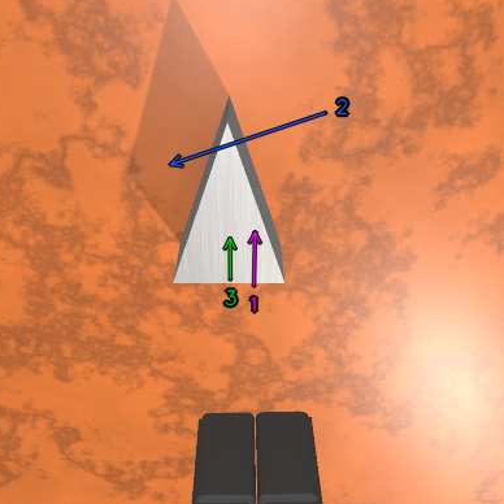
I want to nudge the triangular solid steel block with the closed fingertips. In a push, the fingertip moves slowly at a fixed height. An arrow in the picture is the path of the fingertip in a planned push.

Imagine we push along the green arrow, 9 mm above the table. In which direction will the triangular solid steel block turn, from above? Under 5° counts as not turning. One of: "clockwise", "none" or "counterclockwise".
none

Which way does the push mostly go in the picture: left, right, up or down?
up

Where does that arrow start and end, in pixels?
From (230, 279) to (230, 238)
